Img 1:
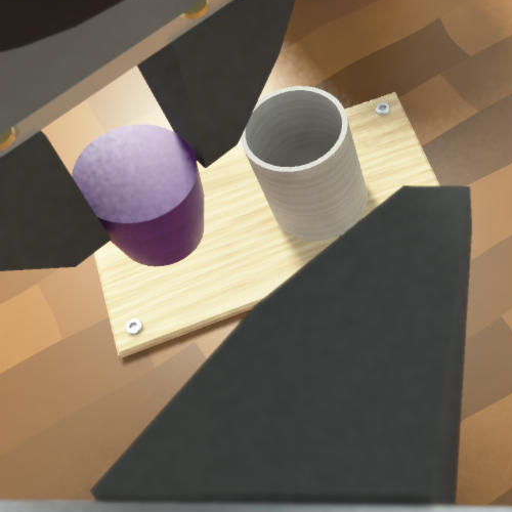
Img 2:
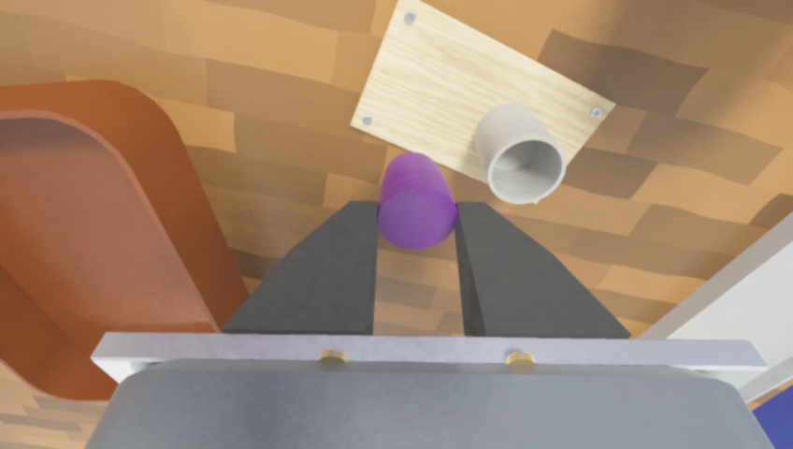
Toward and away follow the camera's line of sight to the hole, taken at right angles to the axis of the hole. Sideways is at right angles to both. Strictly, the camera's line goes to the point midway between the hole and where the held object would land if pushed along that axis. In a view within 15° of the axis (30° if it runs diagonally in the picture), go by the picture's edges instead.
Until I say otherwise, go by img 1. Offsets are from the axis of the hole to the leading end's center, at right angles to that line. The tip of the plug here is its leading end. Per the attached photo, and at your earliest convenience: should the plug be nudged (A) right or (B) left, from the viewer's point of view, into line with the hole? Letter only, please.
A

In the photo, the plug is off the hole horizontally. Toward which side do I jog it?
The right side

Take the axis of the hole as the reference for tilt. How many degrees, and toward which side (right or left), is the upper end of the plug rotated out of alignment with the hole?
6° to the right

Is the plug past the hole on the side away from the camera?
No

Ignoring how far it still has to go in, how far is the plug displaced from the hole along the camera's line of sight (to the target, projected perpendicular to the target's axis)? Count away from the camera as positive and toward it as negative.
-13 mm

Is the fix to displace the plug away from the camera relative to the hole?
Yes

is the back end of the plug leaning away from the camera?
no

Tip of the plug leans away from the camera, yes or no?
Yes

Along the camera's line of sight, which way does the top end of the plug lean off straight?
Toward the camera
